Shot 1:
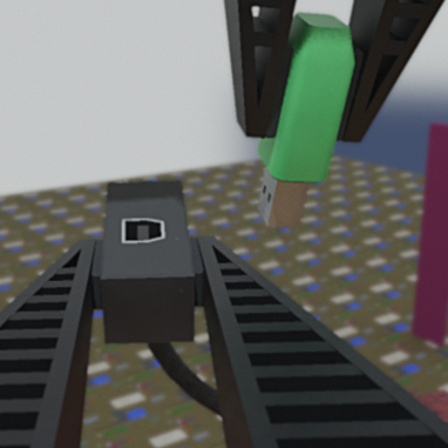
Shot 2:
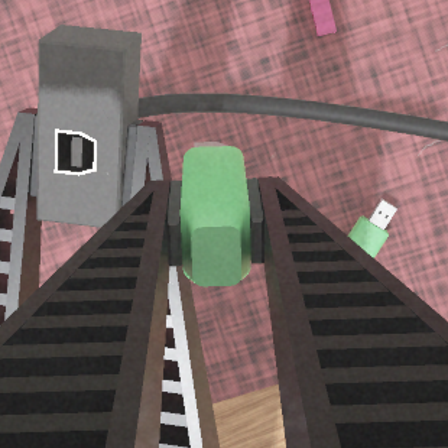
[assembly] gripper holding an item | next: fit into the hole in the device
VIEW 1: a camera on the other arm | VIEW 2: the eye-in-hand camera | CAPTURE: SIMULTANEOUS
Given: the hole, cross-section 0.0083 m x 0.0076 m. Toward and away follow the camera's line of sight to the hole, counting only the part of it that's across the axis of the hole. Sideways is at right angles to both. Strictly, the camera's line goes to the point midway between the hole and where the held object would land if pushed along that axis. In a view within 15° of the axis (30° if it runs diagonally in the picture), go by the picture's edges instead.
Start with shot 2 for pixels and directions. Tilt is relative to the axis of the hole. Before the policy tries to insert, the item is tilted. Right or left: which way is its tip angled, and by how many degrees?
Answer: Left, 7 degrees
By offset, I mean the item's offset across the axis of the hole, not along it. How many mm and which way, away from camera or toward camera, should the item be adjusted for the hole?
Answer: 14.0 mm away from the camera.
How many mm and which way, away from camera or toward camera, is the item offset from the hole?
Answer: 14.0 mm toward the camera.
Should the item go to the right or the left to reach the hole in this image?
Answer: The left
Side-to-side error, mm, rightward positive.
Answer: 24.8 mm
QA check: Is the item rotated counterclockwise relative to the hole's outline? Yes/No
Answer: Yes
